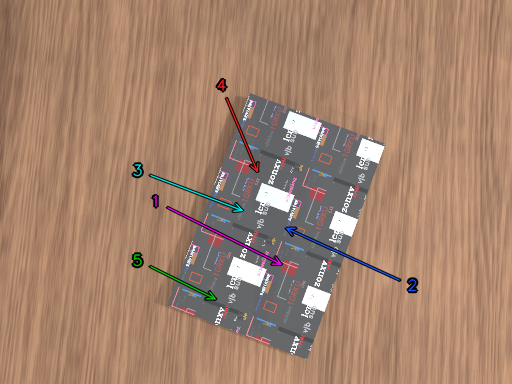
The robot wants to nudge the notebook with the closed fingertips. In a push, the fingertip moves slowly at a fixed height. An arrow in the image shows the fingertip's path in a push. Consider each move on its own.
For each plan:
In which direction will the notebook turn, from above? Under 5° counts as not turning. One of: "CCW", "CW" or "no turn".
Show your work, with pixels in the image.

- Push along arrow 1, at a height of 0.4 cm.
Center of mass: (277, 223)
Path: (167, 207) to (280, 264)
Looking along the push, its line passes 2.3 cm right of the center of mass.
Pushing on the right turns it counterclockwise.
Answer: CCW

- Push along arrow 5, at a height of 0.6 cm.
Center of mass: (277, 223)
Path: (150, 266) to (214, 298)
Looking along the push, its line passes 6.1 cm right of the center of mass.
Pushing on the right turns it counterclockwise.
Answer: CCW
